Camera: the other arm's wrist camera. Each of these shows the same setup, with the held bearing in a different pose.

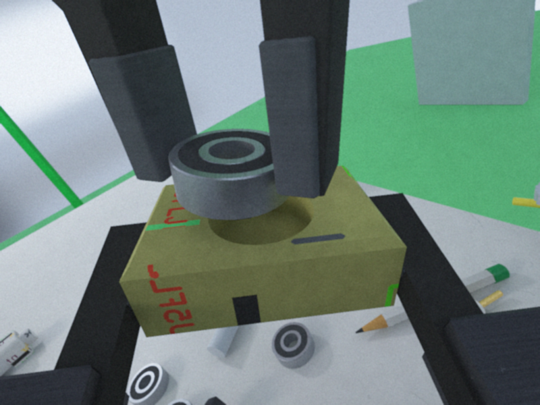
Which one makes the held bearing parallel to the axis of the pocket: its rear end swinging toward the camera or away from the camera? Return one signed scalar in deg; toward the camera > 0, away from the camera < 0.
-3
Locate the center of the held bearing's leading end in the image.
(234, 185)
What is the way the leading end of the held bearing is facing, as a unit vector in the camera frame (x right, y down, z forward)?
[0.01, 0.83, 0.56]

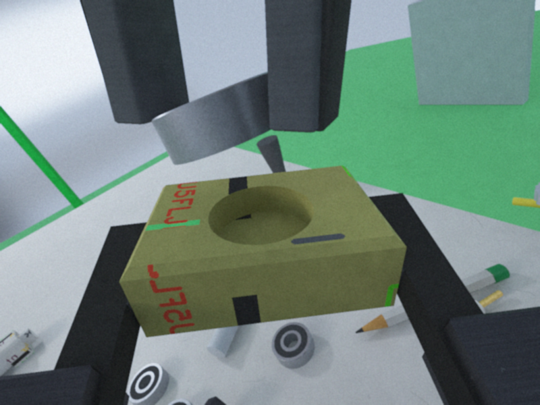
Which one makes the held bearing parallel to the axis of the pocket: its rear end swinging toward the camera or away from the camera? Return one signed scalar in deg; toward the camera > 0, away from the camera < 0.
11
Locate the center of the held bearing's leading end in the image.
(232, 137)
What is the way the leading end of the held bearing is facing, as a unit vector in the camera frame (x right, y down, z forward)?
[0.36, 0.87, 0.35]

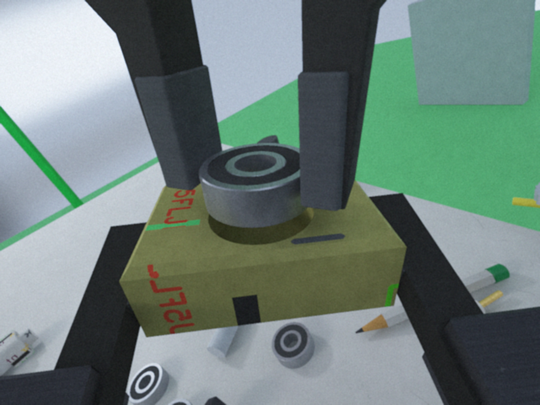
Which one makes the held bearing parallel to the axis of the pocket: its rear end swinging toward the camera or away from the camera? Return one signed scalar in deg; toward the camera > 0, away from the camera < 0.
0
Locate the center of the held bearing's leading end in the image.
(259, 196)
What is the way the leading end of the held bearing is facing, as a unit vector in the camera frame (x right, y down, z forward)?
[0.08, 0.85, 0.52]

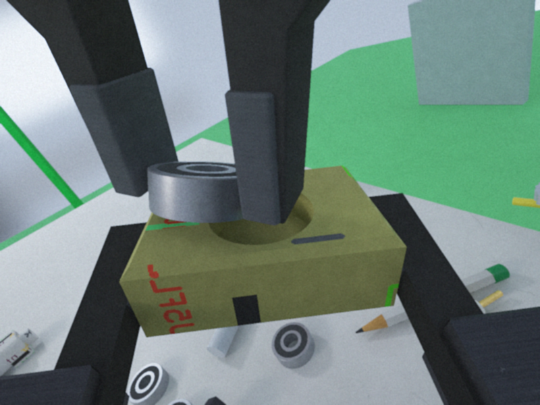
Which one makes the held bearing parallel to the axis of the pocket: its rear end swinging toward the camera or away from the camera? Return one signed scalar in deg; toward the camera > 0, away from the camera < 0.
15
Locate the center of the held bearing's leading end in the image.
(207, 205)
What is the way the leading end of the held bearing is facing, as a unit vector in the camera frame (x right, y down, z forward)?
[-0.06, 0.96, 0.26]

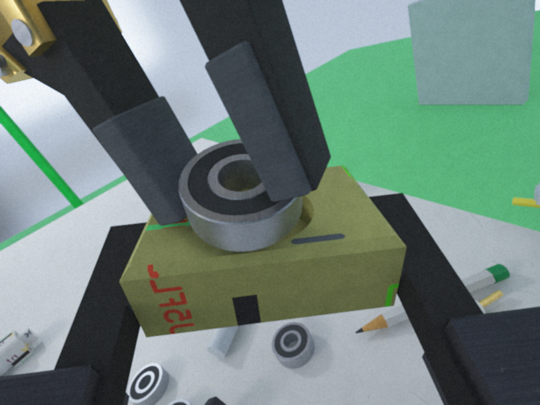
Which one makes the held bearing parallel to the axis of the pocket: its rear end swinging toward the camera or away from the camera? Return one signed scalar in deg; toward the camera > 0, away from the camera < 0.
-16
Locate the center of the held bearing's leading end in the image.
(245, 203)
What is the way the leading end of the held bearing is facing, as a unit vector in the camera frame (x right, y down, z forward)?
[0.04, 0.67, 0.74]

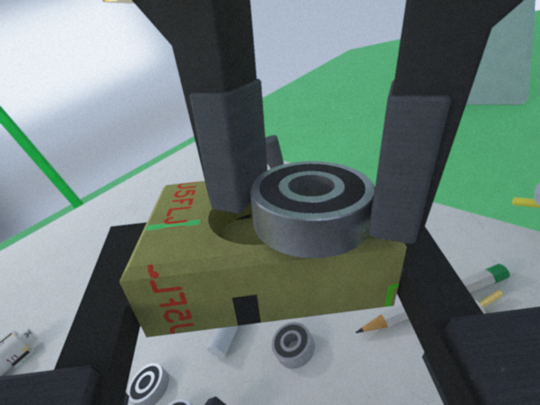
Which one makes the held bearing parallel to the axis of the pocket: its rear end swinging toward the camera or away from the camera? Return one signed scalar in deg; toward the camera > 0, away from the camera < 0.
0
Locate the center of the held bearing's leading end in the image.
(310, 219)
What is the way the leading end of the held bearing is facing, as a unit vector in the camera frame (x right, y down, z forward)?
[0.06, 0.85, 0.52]

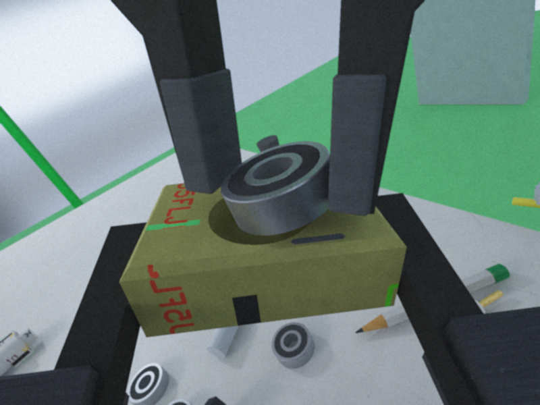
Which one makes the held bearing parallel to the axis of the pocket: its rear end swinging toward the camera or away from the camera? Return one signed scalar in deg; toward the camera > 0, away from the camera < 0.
1
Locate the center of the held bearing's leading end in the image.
(285, 199)
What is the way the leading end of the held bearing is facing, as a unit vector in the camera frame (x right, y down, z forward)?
[0.35, 0.80, 0.49]

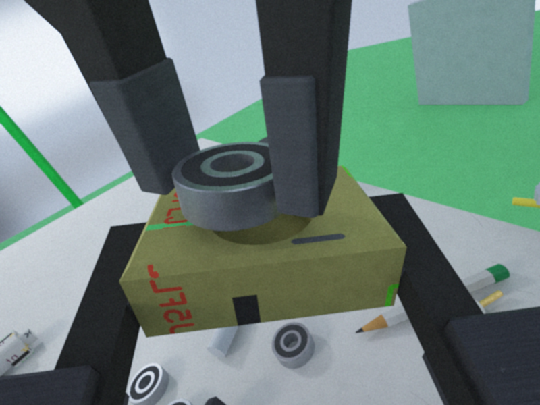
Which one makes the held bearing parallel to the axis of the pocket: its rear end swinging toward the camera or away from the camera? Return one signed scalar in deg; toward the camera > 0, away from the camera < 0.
0
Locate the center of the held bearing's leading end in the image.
(237, 197)
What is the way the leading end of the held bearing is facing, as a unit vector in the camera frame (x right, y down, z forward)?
[0.08, 0.85, 0.52]
